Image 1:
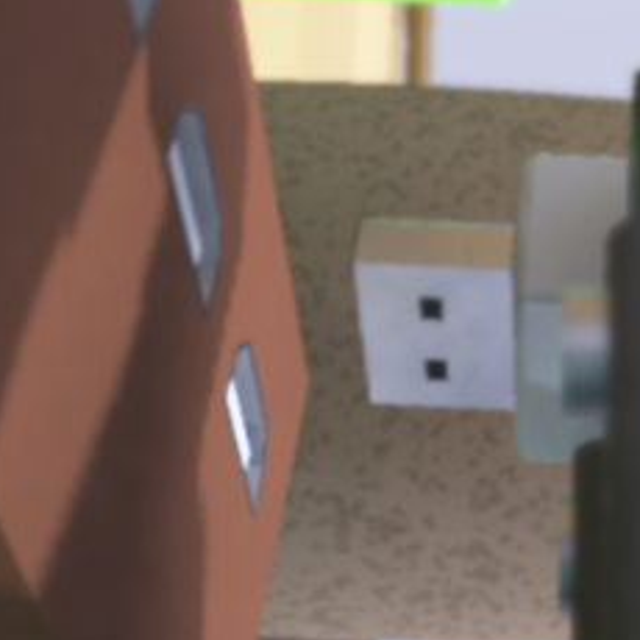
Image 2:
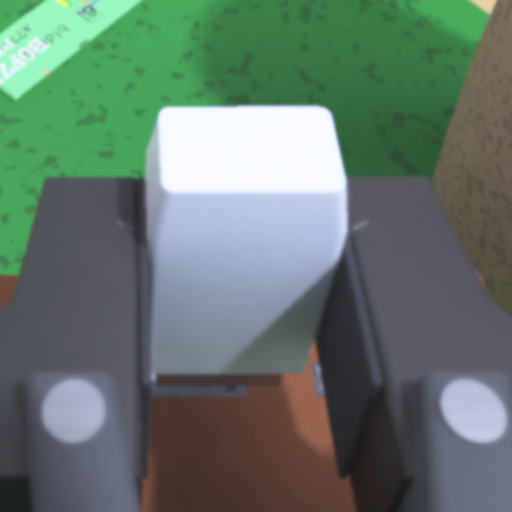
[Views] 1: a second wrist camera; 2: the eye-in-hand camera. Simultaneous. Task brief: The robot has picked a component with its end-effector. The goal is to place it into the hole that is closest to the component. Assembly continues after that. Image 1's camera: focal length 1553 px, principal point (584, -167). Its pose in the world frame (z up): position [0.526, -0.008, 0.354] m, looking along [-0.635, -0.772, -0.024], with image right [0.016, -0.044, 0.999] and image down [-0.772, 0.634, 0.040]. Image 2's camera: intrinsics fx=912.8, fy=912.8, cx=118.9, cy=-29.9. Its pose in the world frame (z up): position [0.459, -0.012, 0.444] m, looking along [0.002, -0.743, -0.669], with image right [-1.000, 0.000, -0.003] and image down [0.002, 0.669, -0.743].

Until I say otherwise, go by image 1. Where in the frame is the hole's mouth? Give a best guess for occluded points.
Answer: (198, 201)

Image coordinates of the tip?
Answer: (365, 301)

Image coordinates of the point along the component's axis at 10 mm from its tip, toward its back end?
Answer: (537, 310)

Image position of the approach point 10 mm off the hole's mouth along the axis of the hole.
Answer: (367, 209)

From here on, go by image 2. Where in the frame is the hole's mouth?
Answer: (182, 372)

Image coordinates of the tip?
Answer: (216, 367)

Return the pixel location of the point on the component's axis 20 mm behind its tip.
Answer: (229, 277)

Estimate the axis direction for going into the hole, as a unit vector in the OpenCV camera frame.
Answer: [0.00, 0.74, 0.67]

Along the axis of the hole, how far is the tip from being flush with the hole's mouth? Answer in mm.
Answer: 10.2 mm

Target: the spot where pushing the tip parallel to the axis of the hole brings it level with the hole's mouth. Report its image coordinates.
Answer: (210, 405)

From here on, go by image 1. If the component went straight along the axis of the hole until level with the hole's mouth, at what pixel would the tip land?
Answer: (189, 293)

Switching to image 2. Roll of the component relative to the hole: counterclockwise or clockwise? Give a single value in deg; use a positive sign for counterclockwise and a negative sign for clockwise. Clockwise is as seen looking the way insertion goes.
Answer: 0

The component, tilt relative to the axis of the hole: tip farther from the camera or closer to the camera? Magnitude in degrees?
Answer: 0°

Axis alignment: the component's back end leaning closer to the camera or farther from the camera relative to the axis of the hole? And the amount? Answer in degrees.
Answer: 0°

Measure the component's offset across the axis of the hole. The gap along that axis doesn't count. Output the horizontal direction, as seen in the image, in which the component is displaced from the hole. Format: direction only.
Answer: right

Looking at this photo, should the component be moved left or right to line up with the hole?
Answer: It should be moved left.

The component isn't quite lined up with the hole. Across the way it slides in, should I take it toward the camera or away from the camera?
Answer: away

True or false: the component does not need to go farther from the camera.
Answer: False
